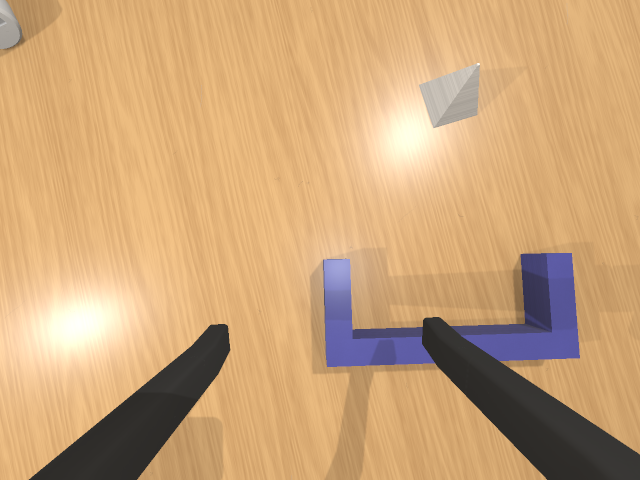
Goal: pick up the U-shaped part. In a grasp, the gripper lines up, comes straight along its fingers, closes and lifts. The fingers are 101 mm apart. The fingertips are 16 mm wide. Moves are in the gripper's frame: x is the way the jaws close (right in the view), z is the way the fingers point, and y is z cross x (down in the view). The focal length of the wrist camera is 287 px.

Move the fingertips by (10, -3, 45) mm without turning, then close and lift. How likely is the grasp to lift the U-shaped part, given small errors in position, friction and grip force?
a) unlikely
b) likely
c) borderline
b

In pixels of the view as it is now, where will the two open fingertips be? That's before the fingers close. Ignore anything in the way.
(262, 297) and (412, 293)

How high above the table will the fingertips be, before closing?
20 mm

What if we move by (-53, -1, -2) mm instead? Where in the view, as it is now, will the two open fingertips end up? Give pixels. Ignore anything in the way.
(123, 342) and (322, 335)

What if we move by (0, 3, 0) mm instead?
(229, 343) and (422, 337)

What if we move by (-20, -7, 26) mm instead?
(207, 304) and (374, 299)

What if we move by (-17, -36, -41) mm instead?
(138, 309) and (422, 301)
